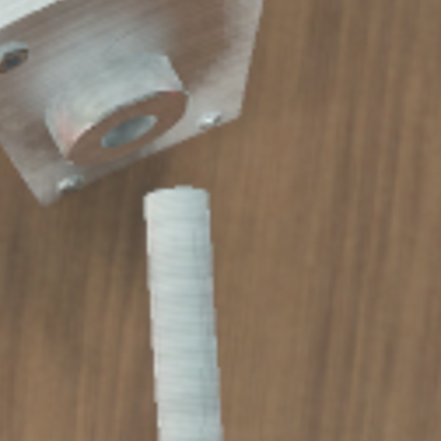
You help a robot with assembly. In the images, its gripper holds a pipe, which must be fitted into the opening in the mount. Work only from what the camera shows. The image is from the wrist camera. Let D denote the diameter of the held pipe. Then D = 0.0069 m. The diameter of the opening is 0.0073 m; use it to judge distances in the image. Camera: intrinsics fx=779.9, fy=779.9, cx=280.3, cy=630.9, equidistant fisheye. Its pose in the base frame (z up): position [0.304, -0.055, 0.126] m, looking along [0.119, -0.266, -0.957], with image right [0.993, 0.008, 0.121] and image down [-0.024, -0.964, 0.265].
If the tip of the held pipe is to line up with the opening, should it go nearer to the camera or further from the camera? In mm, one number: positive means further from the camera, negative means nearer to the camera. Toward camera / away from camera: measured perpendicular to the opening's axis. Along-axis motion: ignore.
+8.4
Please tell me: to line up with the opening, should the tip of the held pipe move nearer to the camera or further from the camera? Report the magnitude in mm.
8.4 mm further
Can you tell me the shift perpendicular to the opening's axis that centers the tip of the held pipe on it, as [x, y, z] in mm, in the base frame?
[-0.4, -0.2, -8.5]
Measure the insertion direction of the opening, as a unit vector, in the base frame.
[-0.45, 0.89, 0.00]
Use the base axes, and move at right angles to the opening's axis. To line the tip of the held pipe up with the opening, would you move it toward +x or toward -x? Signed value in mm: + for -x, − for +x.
+0.4
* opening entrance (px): [128, 131]
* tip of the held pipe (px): [176, 196]
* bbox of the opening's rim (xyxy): [101, 114, 155, 147]
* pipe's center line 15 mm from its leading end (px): [183, 327]
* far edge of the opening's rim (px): [133, 139]
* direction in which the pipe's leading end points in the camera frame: [-0.05, -0.96, -0.29]
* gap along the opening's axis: 12.9 mm
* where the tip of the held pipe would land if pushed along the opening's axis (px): [127, 103]
